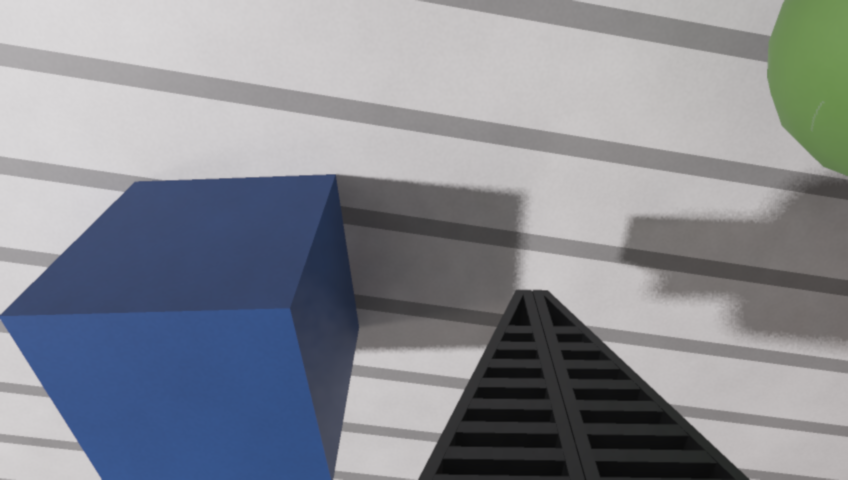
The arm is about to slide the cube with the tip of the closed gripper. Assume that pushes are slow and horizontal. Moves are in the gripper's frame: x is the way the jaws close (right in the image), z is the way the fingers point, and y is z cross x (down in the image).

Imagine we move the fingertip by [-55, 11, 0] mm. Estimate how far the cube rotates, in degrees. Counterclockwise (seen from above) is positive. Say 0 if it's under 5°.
0

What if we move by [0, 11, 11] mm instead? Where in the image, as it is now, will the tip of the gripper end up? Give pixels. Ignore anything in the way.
[516, 319]

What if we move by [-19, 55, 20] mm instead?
[431, 410]

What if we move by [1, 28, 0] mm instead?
[519, 406]

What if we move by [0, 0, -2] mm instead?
[529, 321]
